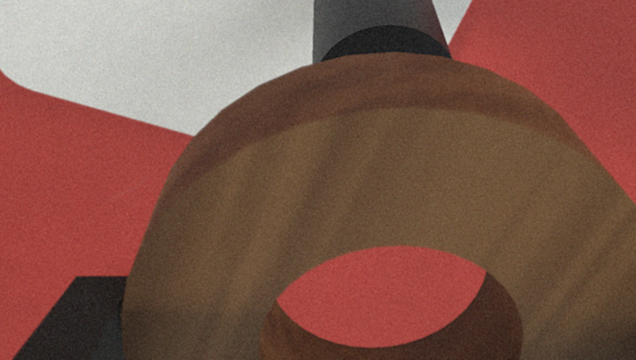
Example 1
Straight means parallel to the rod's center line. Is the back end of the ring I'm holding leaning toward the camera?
Yes.
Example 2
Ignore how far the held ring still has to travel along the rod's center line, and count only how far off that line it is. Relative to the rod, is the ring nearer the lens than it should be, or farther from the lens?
Farther
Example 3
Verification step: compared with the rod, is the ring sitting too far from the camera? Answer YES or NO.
YES
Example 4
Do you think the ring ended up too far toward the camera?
No
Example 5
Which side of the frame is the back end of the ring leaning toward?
Right
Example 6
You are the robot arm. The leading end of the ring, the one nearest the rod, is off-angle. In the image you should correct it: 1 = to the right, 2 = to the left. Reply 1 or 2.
1
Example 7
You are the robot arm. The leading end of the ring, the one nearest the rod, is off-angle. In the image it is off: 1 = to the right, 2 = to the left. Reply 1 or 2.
2
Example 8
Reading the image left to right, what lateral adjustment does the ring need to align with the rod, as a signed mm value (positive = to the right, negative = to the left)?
+3.7 mm
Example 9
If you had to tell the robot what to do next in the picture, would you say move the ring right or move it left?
I'd say move it right.
